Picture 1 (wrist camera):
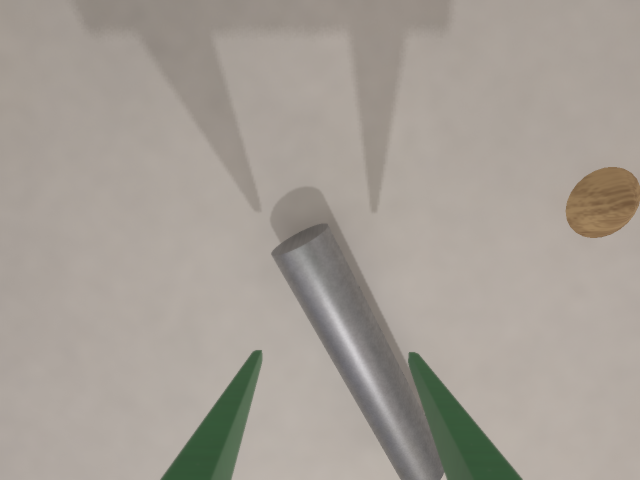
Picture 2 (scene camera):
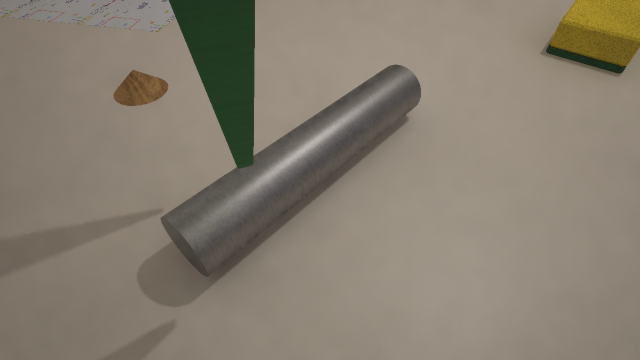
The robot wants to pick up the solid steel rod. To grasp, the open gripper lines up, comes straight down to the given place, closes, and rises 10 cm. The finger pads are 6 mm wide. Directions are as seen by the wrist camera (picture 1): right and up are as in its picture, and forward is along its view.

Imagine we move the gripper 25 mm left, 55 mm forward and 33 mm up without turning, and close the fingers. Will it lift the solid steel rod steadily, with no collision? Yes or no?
No

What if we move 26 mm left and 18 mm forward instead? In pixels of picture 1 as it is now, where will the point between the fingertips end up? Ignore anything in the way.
(276, 340)

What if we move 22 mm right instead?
(390, 355)
